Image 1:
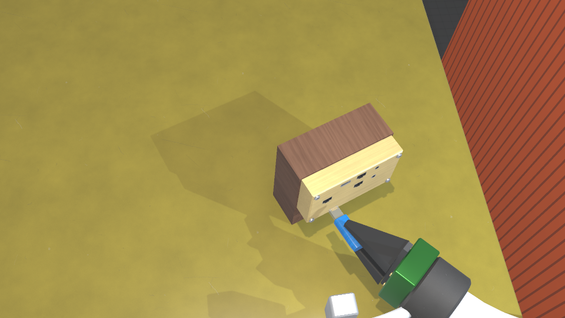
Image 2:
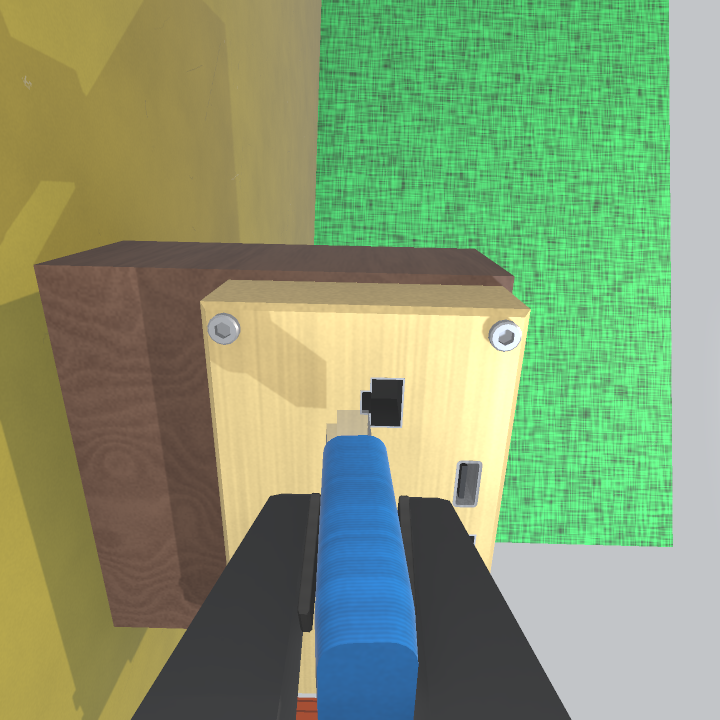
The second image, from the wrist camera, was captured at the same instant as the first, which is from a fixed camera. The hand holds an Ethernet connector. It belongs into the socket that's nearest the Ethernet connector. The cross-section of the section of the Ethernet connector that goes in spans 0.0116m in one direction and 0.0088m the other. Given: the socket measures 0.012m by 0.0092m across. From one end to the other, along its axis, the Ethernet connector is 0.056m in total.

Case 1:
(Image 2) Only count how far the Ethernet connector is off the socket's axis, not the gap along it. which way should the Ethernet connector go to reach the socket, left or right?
right
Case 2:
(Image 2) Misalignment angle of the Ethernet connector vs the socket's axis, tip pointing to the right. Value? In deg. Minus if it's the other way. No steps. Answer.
-3
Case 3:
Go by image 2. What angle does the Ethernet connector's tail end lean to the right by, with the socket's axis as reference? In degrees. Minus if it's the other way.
3
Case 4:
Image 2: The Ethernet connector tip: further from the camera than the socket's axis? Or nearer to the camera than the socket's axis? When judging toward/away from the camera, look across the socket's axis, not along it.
Further
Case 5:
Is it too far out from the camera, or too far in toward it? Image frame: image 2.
Too far out from the camera, 2 mm.
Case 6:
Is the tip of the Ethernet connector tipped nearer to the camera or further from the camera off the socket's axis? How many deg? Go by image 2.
0°
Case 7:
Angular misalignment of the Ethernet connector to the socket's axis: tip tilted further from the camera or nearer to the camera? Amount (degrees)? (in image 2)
0°
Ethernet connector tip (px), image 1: (332, 208)
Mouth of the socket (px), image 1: (327, 200)
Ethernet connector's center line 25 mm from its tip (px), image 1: (344, 225)
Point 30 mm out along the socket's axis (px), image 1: (341, 221)
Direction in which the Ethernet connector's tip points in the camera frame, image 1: [-0.50, -0.73, 0.46]
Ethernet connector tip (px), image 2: (352, 433)
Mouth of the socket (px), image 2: (386, 403)
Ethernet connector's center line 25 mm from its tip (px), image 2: (356, 508)
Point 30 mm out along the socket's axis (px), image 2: (392, 479)
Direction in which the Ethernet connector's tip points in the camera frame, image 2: [-0.04, -0.36, 0.93]
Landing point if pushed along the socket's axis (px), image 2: (353, 412)
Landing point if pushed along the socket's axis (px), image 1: (328, 202)
